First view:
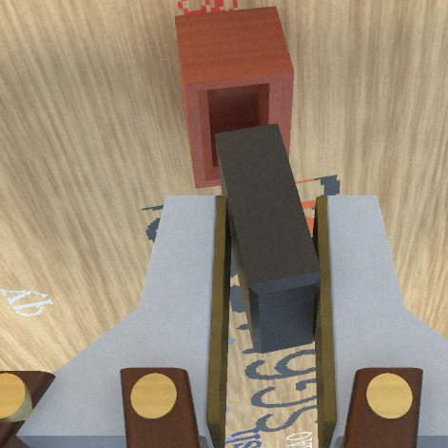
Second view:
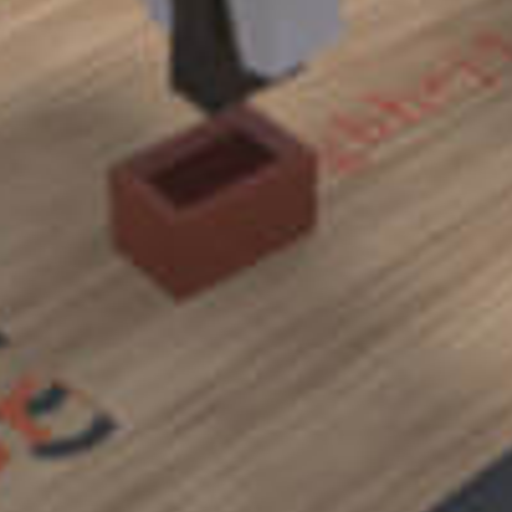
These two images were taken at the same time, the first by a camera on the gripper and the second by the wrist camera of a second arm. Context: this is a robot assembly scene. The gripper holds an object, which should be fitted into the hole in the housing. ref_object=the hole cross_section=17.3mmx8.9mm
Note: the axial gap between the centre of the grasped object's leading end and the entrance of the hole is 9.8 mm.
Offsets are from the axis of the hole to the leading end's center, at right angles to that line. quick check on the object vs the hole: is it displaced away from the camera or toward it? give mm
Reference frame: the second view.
away from the camera, 3.3 mm

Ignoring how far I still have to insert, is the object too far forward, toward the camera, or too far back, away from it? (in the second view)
It's too far back.

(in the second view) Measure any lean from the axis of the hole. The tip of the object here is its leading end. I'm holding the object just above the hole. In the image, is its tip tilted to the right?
No

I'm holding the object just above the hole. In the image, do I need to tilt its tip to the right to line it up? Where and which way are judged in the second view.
Yes

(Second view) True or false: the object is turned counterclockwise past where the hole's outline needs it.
True
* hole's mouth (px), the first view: (240, 134)
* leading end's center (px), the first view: (248, 164)
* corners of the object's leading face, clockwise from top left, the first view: (220, 132), (269, 124), (271, 193), (228, 201)
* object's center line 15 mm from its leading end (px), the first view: (270, 256)
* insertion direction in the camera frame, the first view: [-0.17, -0.79, 0.59]
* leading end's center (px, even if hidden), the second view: (237, 84)
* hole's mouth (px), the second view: (212, 159)
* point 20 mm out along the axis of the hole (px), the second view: (209, 36)
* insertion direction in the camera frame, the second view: [0.01, 0.81, 0.59]
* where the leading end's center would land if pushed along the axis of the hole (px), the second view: (238, 143)
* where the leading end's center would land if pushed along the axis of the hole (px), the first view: (237, 112)
